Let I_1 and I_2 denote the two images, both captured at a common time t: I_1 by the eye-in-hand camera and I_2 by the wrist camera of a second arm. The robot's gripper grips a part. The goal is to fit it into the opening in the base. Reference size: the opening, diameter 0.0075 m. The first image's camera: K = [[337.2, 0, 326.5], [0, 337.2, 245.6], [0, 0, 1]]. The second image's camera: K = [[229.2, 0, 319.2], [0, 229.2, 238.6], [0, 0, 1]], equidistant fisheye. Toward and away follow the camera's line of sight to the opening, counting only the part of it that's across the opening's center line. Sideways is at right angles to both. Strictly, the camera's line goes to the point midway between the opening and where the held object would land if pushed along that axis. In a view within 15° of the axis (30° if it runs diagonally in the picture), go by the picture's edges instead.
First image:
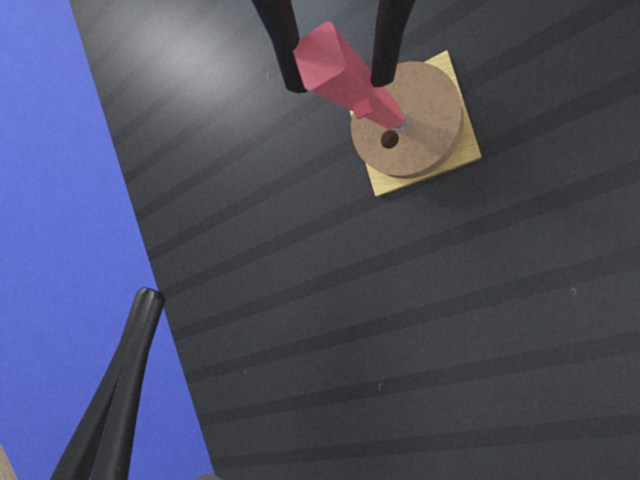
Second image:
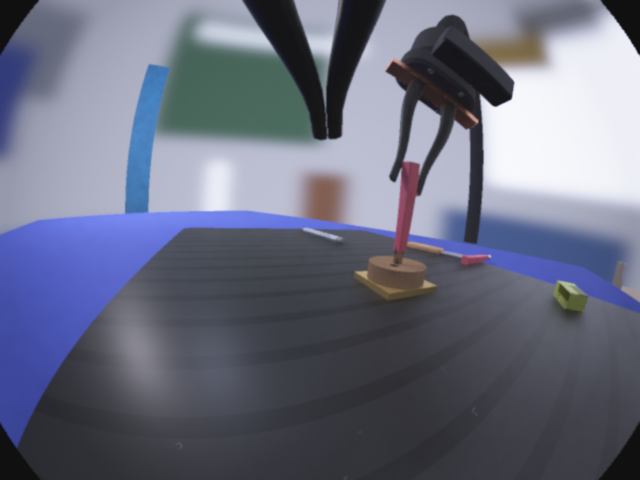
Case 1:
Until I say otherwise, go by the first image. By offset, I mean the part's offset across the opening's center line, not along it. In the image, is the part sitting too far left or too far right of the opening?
Right
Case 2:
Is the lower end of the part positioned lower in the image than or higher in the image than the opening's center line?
higher
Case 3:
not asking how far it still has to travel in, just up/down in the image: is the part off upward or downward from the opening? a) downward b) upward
b
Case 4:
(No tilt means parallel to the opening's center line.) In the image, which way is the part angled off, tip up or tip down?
Tip up
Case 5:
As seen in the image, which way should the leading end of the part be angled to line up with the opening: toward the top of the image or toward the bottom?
bottom
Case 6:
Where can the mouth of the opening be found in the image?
[389, 139]
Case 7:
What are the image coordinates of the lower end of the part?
[399, 121]
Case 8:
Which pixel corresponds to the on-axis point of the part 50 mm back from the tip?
[357, 87]
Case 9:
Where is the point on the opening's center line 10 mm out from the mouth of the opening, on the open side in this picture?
[382, 133]
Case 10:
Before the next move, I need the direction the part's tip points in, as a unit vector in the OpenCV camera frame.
[0.42, -0.14, 0.89]
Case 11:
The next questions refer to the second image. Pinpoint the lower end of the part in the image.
[397, 262]
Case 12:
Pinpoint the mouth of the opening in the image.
[394, 265]
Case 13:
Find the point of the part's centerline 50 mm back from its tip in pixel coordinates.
[407, 195]
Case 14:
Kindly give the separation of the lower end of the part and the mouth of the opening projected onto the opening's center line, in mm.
0.4 mm
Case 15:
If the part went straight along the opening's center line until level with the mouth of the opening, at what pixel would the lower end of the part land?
[397, 263]
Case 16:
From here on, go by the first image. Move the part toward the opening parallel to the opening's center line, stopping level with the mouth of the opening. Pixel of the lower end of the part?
[399, 122]
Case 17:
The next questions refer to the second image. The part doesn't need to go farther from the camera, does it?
No, it doesn't.
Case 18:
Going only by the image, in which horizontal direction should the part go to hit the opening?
Leftward
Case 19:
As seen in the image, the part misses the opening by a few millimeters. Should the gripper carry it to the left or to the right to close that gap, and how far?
To the left, 1.4 mm
